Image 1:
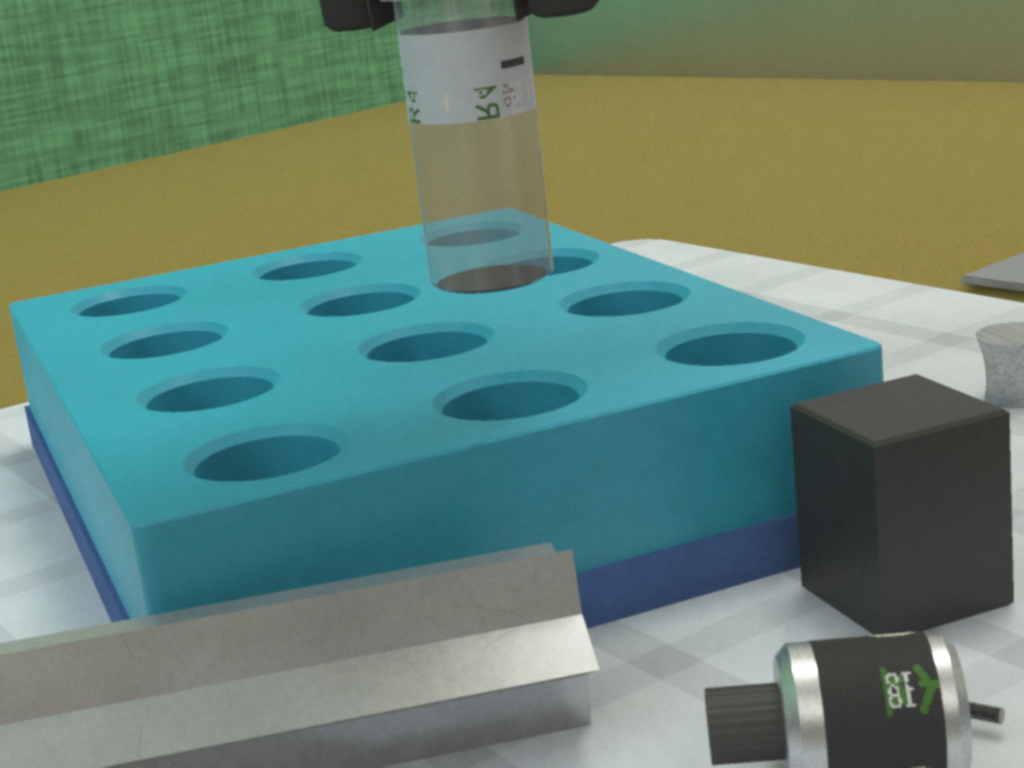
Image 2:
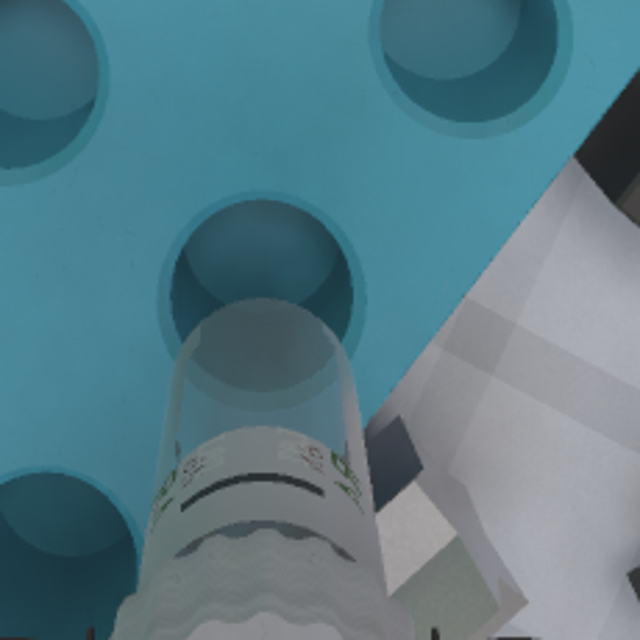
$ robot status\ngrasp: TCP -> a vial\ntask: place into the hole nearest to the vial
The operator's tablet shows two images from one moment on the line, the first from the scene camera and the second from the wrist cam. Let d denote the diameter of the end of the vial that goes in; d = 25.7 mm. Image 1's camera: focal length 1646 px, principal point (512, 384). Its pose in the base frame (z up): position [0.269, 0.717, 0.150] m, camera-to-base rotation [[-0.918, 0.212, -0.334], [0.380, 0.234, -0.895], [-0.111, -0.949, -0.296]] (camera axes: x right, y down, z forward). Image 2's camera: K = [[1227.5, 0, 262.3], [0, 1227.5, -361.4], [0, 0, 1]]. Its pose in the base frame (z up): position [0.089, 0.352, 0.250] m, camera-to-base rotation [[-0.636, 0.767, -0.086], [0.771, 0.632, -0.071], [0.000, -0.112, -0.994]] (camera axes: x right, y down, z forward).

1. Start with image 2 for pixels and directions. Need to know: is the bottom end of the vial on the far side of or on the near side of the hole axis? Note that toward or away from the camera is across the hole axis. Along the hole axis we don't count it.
far side
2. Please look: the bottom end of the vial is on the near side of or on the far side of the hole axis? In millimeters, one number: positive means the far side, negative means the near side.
+1.8
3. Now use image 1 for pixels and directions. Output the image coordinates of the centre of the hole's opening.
(509, 394)
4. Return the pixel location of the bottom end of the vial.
(492, 278)
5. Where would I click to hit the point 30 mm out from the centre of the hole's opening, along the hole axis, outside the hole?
(493, 256)
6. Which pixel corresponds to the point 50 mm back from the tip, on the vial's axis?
(463, 33)
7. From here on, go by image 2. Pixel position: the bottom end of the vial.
(262, 393)
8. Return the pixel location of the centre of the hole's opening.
(261, 300)
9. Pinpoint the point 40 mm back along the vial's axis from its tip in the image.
(262, 584)
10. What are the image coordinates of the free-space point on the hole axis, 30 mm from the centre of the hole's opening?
(261, 394)
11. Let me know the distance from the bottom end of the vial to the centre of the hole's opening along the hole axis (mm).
25.8 mm
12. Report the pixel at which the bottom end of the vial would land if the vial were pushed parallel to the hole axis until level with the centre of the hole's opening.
(262, 311)
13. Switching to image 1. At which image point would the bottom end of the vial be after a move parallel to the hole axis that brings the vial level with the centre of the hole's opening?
(506, 397)
